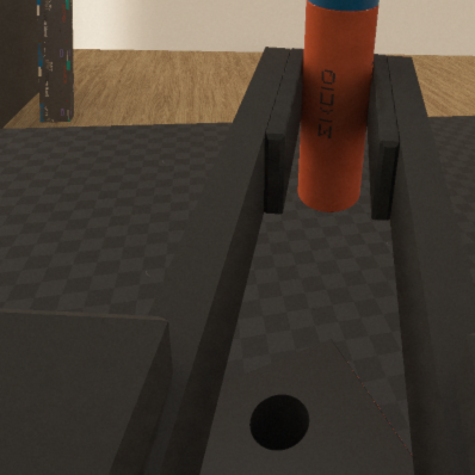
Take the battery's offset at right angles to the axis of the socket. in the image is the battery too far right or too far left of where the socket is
too far right

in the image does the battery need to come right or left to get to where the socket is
left

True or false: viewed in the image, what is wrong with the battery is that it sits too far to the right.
True

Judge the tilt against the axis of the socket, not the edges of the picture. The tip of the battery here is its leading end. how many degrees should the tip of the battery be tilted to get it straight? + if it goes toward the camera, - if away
+12°

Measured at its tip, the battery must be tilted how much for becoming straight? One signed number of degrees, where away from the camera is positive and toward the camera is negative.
-12°

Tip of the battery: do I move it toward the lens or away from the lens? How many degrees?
Toward the lens, 12°
